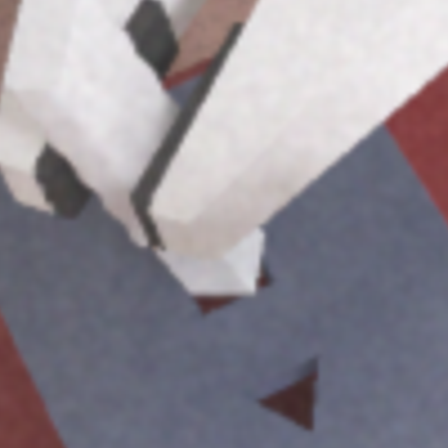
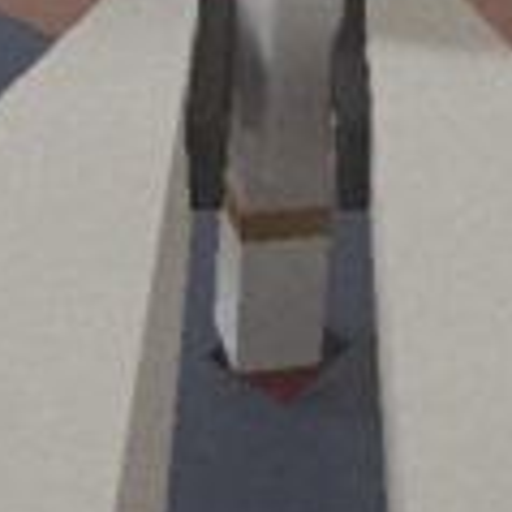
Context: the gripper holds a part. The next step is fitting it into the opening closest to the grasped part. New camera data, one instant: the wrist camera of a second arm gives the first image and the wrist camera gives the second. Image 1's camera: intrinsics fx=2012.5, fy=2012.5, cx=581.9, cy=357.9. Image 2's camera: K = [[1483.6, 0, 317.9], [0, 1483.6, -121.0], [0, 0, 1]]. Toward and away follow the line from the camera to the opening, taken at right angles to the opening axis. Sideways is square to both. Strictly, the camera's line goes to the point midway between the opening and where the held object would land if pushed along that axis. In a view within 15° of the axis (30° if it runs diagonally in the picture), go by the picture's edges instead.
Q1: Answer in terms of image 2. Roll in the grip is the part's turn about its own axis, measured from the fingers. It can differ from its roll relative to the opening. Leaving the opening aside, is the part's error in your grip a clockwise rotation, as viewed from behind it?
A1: No
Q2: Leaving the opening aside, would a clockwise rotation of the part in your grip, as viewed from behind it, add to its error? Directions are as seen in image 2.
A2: No
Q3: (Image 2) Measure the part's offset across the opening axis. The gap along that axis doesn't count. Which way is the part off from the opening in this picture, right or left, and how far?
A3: Left, 1 mm
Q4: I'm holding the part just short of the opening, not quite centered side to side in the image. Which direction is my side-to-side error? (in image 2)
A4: Leftward.
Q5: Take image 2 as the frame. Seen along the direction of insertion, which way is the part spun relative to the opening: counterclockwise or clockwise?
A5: It's spun clockwise.
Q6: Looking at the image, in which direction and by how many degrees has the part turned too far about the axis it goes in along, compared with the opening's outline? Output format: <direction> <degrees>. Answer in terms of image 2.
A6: clockwise 36
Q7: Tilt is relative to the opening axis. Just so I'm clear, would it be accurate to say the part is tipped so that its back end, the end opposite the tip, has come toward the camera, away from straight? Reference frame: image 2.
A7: No
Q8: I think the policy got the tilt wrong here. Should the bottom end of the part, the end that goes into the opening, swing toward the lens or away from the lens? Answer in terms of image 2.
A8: away
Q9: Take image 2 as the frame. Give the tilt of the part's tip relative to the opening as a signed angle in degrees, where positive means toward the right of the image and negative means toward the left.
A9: -5°
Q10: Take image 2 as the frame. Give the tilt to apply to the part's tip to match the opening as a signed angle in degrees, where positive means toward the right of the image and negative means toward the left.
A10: +5°
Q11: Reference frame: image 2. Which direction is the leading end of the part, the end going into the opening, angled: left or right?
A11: left
